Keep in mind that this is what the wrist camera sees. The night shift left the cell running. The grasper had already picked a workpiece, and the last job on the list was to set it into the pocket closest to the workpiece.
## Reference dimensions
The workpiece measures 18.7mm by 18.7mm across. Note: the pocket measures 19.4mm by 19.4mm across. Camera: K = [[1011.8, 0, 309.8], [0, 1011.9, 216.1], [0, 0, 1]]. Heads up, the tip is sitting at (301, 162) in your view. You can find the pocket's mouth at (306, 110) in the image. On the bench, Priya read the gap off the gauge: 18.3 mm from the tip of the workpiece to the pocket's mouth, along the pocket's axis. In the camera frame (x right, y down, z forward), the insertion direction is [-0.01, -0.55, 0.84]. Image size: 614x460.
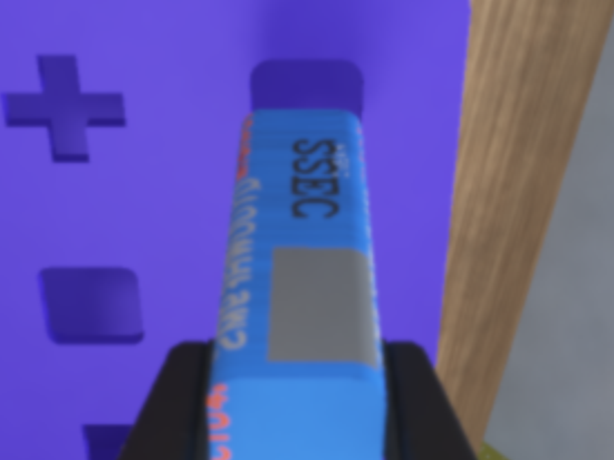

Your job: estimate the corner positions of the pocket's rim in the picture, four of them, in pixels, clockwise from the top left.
(248, 59), (364, 59), (360, 159), (251, 159)
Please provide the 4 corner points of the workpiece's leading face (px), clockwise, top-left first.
(239, 108), (362, 109), (358, 212), (243, 211)
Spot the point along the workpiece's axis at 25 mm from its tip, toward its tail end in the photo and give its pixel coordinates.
(299, 254)
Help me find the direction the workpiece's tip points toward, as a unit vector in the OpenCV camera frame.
[0.00, -0.55, 0.83]
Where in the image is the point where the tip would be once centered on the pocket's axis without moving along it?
(307, 164)
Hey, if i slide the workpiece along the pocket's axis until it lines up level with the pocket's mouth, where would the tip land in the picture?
(300, 108)
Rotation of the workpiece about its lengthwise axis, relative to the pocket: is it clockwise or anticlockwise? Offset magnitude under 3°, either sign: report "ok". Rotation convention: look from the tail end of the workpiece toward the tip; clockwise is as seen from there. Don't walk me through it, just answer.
ok
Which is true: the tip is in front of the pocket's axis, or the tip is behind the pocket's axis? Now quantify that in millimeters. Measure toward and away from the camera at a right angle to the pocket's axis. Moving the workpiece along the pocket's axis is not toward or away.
0.4 mm in front
